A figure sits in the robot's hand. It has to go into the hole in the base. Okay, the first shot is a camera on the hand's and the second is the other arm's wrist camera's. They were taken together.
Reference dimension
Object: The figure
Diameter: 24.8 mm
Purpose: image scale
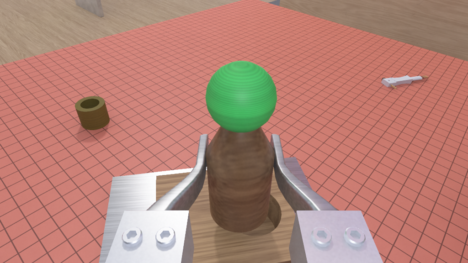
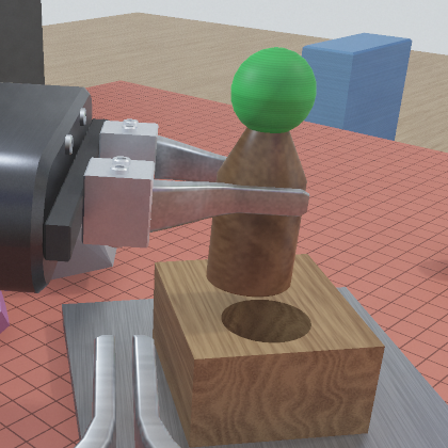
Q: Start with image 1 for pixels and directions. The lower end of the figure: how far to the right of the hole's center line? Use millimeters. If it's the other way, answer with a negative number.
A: -6.4
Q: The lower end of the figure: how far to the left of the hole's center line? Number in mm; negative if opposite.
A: +6.4
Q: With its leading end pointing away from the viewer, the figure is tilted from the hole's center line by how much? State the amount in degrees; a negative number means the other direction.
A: -2.0
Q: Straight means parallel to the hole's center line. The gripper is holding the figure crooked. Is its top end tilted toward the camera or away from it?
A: away
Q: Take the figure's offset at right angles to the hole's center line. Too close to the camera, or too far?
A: Too close.
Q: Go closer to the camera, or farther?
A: Farther.
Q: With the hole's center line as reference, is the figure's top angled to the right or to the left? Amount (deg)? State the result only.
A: Left, 3.2 degrees
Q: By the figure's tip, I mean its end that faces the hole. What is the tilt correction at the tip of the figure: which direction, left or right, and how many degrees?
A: Left, 3.2°
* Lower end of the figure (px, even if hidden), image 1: (239, 207)
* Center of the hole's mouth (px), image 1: (253, 210)
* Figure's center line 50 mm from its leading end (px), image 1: (240, 109)
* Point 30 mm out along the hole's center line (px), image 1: (260, 165)
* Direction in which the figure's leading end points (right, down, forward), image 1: [0.00, 0.80, 0.60]
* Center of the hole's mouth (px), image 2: (265, 320)
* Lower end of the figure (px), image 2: (247, 280)
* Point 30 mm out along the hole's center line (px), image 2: (276, 224)
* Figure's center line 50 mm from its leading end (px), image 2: (270, 108)
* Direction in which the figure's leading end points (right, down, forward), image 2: [-0.04, 0.89, 0.45]
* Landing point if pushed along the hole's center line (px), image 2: (245, 307)
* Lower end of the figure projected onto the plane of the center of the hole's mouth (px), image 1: (237, 220)
